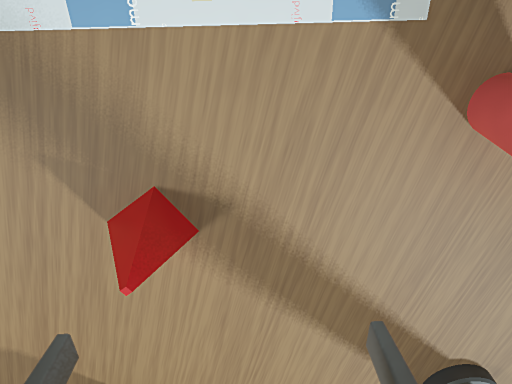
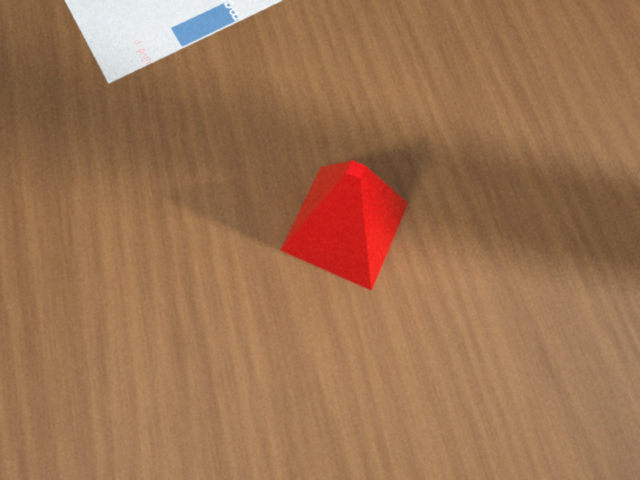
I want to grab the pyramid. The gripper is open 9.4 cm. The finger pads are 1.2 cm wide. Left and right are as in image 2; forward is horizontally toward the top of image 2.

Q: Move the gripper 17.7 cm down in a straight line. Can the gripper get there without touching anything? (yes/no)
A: yes
